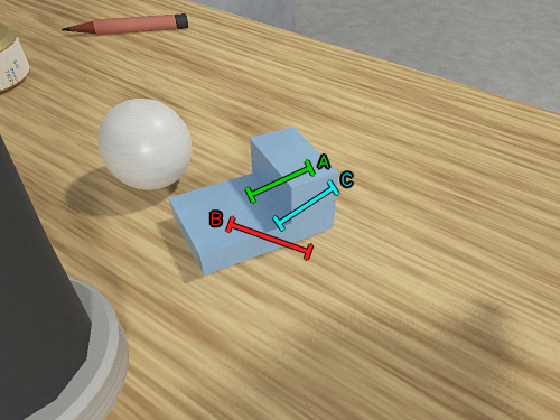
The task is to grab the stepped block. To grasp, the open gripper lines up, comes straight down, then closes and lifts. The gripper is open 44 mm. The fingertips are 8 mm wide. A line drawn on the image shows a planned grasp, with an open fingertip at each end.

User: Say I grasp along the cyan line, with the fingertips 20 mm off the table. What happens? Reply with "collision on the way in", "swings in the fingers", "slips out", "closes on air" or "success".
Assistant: success
